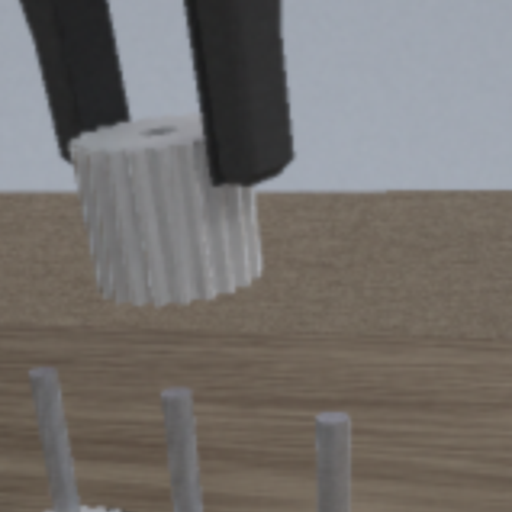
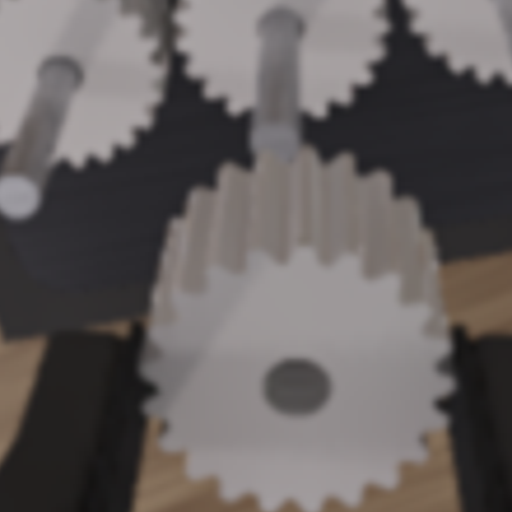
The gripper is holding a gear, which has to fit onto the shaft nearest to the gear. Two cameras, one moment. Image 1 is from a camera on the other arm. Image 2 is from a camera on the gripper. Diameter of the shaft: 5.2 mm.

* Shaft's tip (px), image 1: (176, 392)
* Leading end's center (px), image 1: (180, 278)
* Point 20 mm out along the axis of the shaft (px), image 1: (164, 268)
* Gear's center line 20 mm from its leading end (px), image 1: (160, 144)
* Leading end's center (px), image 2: (299, 273)
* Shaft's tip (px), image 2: (275, 143)
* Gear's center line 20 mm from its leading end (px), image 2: (297, 377)
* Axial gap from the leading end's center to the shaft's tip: 17 mm
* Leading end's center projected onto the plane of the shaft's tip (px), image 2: (300, 191)
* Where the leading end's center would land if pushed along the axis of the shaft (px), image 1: (190, 380)

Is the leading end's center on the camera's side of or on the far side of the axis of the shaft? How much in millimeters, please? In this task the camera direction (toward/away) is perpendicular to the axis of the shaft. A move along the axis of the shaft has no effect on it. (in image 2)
Far side, 6 mm

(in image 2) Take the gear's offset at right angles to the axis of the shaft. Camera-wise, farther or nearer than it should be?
Farther

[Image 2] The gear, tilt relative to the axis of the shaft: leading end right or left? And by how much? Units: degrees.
0 degrees

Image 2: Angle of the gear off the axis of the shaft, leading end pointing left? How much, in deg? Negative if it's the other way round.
0

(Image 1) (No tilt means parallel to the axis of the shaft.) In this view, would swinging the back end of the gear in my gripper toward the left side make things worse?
Yes
